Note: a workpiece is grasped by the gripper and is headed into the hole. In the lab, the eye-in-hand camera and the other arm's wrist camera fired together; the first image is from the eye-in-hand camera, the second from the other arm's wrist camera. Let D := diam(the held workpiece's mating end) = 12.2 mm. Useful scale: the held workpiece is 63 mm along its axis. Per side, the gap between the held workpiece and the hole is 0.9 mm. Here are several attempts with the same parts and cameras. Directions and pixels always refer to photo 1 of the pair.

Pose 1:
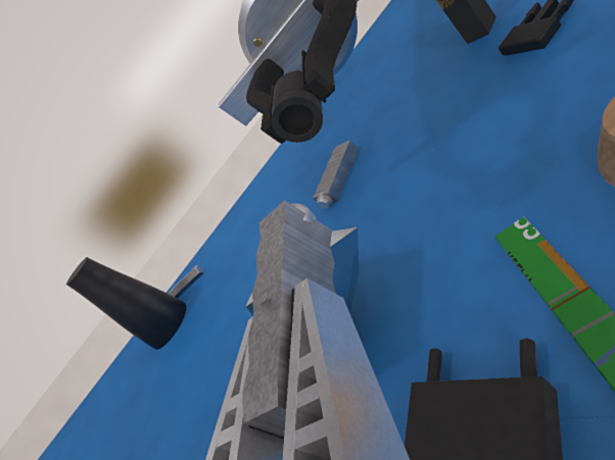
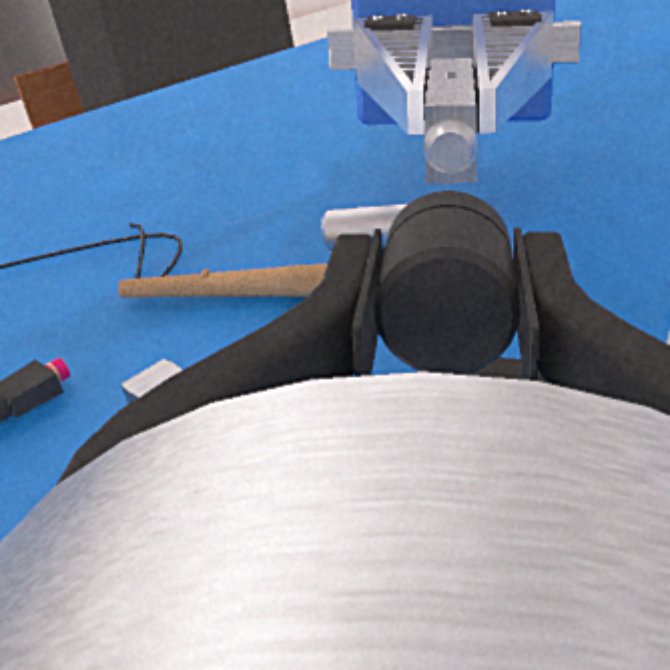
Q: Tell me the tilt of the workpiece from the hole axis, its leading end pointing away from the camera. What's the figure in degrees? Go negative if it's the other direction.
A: 0

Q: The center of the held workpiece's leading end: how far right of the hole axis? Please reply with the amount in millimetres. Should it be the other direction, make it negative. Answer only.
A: 0.0

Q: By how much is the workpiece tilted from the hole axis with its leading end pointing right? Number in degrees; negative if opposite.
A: 0

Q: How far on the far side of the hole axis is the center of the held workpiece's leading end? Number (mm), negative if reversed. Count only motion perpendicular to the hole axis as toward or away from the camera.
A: 0.0
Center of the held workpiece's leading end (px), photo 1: x=296, y=214
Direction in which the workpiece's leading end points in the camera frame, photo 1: [0.02, -0.69, 0.73]

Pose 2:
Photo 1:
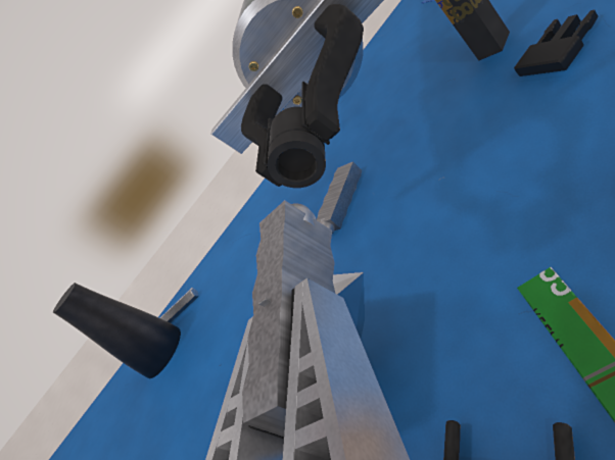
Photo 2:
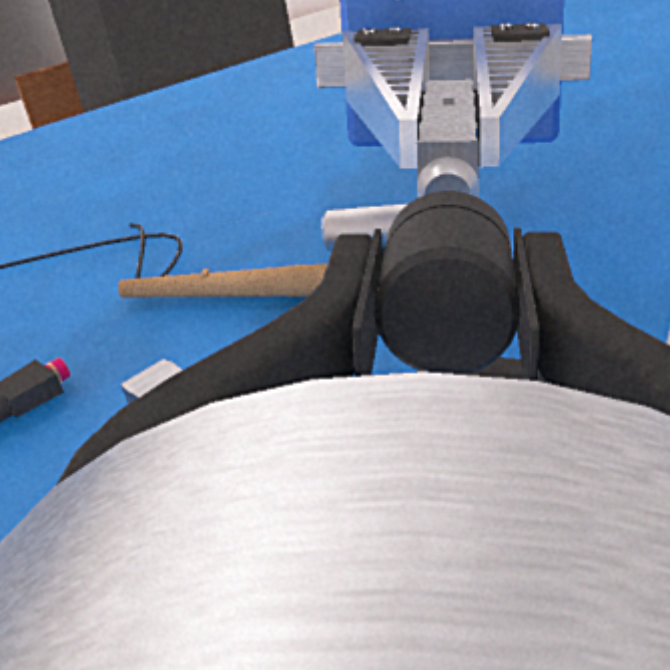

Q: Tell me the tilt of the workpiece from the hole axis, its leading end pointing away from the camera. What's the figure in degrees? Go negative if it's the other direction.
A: 0

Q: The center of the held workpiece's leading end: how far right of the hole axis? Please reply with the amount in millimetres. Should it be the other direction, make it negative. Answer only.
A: 0.1

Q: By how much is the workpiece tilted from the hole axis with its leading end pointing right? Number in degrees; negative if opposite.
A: 0

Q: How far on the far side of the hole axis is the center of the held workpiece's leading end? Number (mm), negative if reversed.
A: -0.4
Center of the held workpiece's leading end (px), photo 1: x=296, y=214
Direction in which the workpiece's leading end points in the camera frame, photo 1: [0.02, -0.69, 0.73]

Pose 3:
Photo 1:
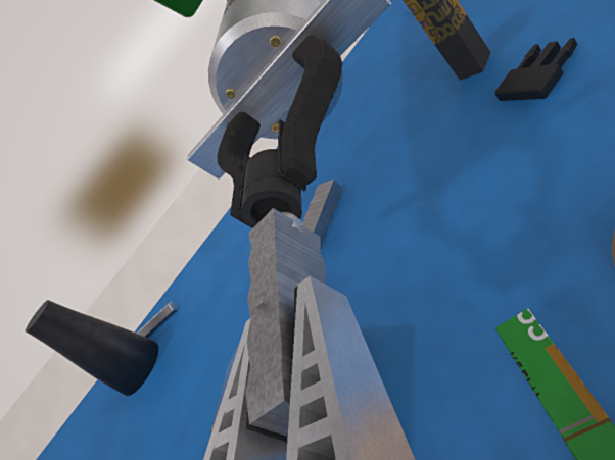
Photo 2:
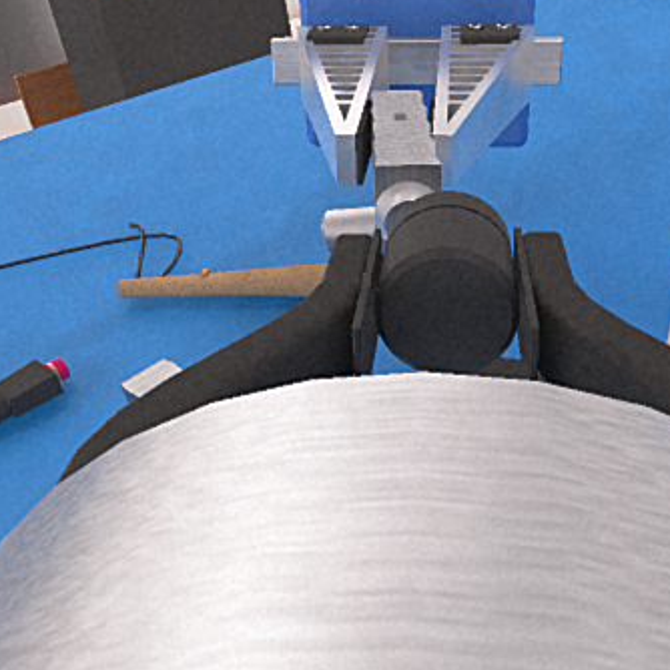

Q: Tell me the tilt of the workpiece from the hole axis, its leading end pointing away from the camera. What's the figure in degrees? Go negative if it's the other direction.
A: 5

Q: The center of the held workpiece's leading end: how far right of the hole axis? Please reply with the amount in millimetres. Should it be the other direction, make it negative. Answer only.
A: 4.0

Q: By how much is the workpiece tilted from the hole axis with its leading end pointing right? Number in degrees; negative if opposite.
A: -3

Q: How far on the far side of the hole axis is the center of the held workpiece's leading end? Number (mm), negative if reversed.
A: -5.6
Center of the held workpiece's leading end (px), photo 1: x=284, y=223
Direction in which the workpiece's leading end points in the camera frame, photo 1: [-0.06, -0.63, 0.77]

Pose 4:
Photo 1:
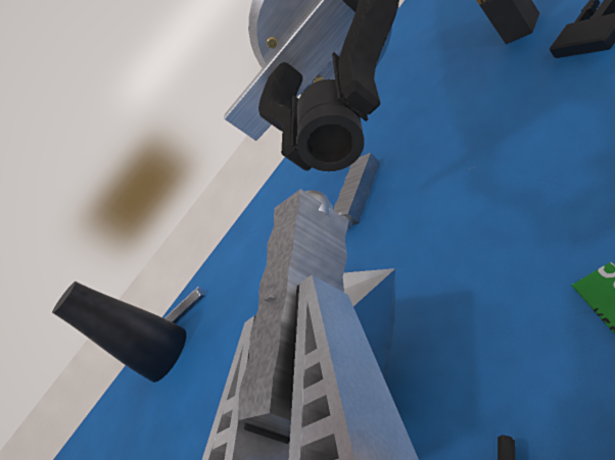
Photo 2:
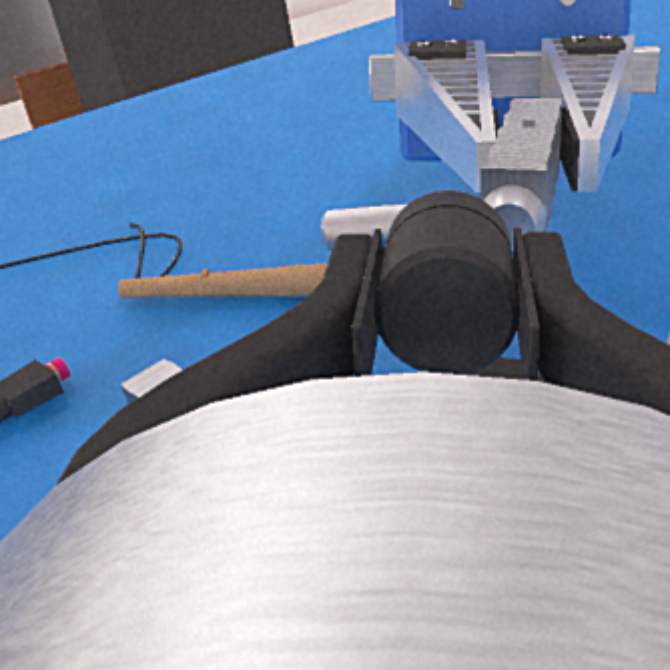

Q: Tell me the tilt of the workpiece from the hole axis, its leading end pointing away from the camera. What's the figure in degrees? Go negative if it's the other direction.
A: -7

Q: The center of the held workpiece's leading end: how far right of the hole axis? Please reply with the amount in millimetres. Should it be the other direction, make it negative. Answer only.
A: -6.2

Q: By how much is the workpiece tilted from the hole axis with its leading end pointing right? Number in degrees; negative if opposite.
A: 7

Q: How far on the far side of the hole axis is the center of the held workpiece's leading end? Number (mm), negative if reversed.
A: 9.2
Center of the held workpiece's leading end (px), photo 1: x=313, y=200
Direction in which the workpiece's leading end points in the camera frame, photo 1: [0.12, -0.77, 0.63]

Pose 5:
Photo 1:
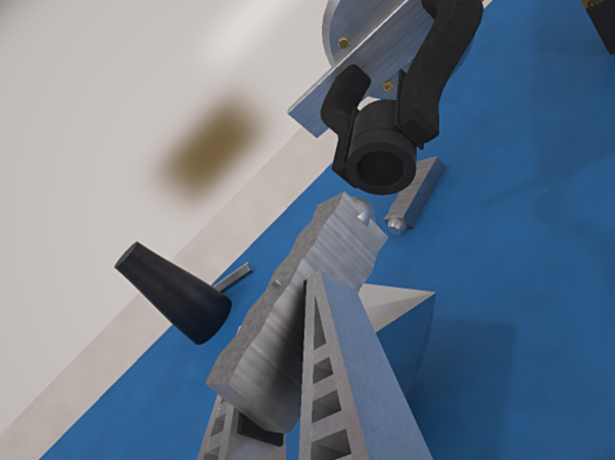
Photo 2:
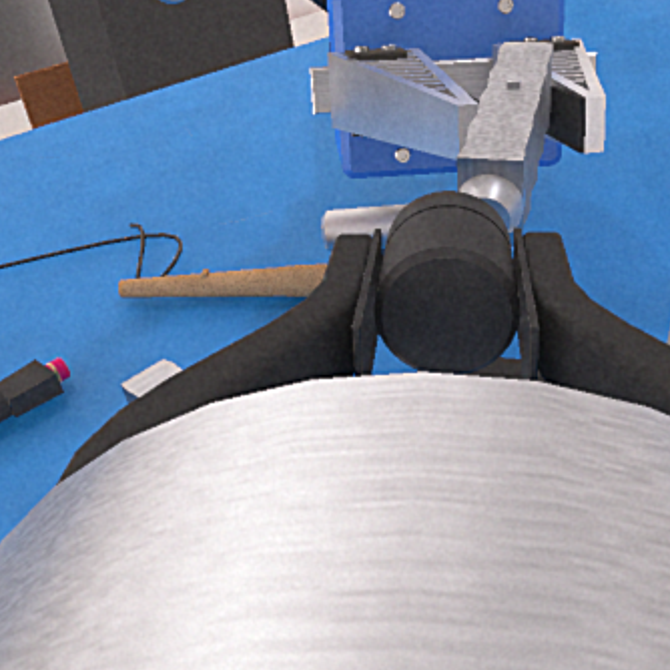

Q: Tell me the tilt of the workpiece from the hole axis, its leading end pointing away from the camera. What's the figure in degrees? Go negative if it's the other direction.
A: -1

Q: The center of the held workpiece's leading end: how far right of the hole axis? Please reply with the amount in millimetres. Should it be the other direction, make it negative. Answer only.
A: -4.5

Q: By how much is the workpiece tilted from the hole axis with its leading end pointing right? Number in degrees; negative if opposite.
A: 15

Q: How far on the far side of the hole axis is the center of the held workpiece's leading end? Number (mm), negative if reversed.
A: 4.6
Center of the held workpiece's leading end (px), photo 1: x=359, y=208
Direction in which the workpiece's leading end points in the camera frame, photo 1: [0.47, -0.67, 0.58]
